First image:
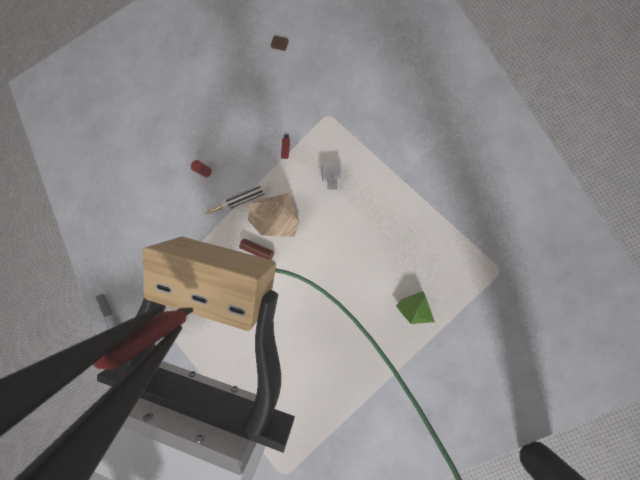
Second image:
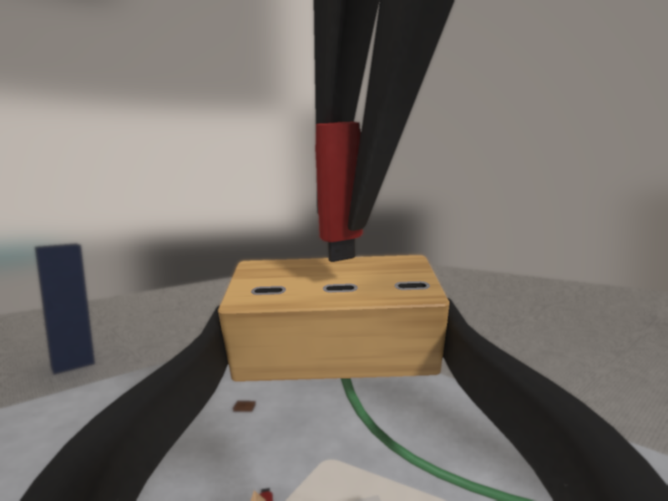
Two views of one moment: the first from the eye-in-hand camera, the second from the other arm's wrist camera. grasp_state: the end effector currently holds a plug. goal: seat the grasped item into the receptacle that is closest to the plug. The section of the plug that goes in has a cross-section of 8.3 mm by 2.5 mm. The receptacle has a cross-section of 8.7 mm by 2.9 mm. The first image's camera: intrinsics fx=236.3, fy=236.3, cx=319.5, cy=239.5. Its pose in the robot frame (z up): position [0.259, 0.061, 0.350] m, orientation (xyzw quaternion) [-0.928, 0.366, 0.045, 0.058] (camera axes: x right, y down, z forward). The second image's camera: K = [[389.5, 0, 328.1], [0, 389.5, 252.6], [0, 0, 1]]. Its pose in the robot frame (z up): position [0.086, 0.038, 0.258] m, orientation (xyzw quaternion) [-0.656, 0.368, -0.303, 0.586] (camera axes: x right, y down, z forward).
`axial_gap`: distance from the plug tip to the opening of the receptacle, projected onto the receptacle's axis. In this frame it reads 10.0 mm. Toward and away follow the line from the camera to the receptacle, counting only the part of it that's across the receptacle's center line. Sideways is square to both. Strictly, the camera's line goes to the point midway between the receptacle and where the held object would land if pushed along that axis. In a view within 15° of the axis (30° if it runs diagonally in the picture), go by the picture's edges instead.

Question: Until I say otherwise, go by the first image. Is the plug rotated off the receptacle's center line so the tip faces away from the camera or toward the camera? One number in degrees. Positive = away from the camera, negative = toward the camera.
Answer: 2

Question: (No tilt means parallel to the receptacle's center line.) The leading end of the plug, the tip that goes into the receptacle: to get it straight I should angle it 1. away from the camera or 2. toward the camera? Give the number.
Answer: 2

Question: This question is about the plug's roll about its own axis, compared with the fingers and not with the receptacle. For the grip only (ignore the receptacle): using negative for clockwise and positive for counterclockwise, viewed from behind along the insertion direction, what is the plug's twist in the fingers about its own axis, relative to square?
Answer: -26°

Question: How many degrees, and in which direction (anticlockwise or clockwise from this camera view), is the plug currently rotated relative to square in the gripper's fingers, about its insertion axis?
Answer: 26°, clockwise

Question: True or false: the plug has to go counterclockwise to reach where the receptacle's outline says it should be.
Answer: False.

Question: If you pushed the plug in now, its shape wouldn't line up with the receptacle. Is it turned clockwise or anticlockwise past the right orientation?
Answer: It's turned anticlockwise past it.

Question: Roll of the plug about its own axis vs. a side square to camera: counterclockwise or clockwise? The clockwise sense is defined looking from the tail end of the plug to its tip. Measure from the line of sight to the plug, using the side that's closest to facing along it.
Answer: Clockwise

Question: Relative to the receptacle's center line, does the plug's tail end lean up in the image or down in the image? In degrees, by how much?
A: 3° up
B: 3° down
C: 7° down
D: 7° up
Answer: A

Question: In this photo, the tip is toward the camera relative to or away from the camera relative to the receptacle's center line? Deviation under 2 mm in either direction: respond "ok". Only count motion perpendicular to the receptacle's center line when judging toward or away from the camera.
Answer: ok
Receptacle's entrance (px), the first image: [199, 299]
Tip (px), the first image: [186, 309]
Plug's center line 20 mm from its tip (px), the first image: [150, 332]
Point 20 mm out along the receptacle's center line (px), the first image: [169, 320]
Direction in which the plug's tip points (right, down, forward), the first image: [0.19, -0.18, 0.97]
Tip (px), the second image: [342, 259]
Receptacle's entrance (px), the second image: [340, 288]
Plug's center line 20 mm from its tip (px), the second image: [340, 191]
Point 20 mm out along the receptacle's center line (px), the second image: [338, 227]
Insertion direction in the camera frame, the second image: [0.03, 0.90, 0.44]
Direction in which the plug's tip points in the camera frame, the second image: [0.04, 0.92, 0.38]
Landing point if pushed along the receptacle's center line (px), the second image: [342, 288]
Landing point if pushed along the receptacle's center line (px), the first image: [200, 299]
